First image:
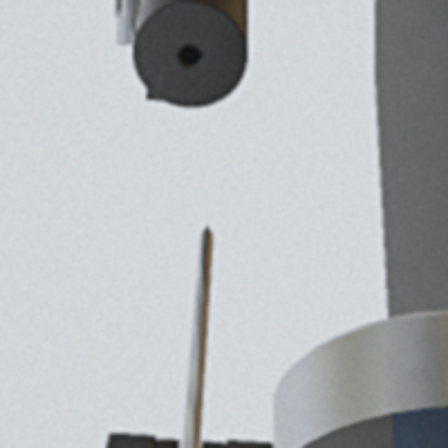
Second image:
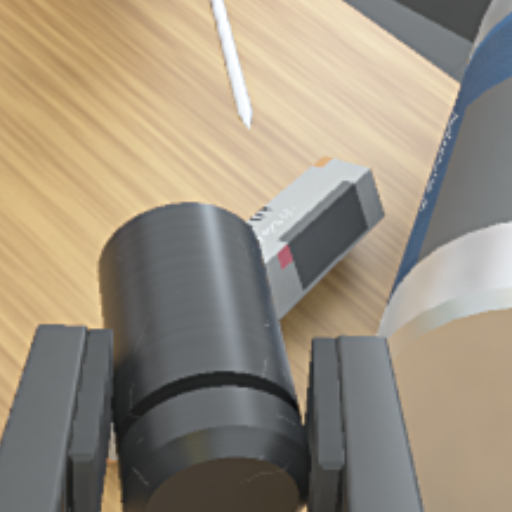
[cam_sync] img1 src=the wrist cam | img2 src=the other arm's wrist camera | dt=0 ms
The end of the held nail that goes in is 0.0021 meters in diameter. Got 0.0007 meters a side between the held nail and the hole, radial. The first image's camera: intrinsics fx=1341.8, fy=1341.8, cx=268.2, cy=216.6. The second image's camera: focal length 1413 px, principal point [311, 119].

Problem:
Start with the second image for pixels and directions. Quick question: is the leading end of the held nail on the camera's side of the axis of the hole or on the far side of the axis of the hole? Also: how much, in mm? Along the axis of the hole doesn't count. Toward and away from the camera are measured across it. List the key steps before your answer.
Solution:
The second image: leading end at [248, 128], hole at [180, 263]
The first image: leading end at [207, 225], hole at [190, 56]
Let g be the gap along the axis, d the offset away from the second image's camera, and s the offset to the right in the second image
s ≈ 11.5 mm
In the second image it looks 15.9 mm out along the axis: 0.68 g - 0.74 d + 0.04 s = 15.9
In the first image it looks 4.8 mm across the axis (right is positive): 0.98 d - 0.18 s = 4.8
Solving: g = 30.3 mm, d = 7.0 mm
So: Far side, 7.0 mm

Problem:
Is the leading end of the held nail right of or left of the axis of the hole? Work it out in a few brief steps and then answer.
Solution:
Leading end at [248, 128], hole at [180, 263]
Gap along the axis ≈ 30.5 mm
Pushed straight in, it lands at [289, 285]
Its miss has a component of 101.8 px right
Scale that way ≈ 8.85 px/mm
Offset = 101.8 / 8.85 = 11.5 mm
So: Right

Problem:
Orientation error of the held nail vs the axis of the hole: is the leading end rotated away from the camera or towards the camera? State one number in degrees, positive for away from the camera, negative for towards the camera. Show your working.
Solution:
Leading end at [248, 128]
20 mm back along its center line: [227, 45]
If it were straight, that would be at [227, 46]
The difference has a component of 1.1 px towards the camera
At about 5.75 px/mm, that's 1.1 / 5.75 = 0.2 mm
Its tail end leans asin(0.2 / 20) = 1° that way, so its leading end points away from the camera
So: 1

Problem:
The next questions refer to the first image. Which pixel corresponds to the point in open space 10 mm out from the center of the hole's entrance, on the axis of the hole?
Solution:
[187, 82]

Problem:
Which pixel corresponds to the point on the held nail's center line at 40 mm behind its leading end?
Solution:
[194, 397]

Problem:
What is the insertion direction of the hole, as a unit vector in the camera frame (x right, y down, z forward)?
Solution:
[-0.01, -0.50, 0.87]

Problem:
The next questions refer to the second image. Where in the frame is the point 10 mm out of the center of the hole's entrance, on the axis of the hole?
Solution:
[170, 206]

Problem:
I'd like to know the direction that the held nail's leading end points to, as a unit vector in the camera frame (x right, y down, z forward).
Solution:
[0.19, 0.60, -0.78]

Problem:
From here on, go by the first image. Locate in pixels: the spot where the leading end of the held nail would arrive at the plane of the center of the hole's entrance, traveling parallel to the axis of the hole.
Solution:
[212, 131]
